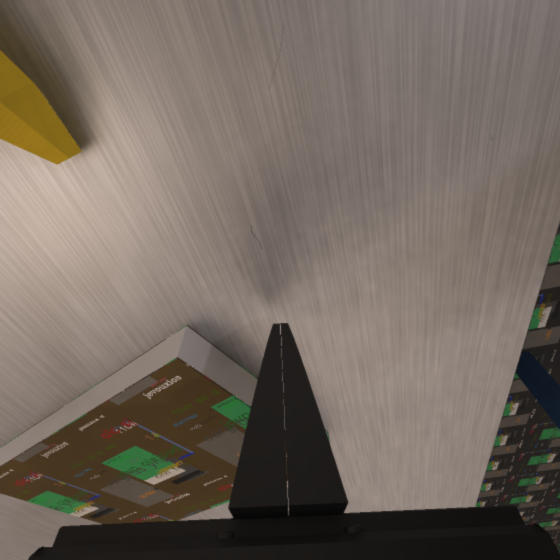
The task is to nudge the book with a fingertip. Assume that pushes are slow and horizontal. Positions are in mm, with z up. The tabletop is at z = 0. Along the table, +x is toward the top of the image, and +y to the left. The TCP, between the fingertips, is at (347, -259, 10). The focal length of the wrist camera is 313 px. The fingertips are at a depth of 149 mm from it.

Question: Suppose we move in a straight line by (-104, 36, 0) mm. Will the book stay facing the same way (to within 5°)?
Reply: No.

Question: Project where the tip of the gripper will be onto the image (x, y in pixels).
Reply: (227, 442)

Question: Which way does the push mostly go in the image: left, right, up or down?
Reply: down

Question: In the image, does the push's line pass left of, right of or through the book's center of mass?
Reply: Right of it

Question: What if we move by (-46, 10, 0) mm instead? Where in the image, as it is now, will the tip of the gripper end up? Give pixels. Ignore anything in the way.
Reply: (263, 389)
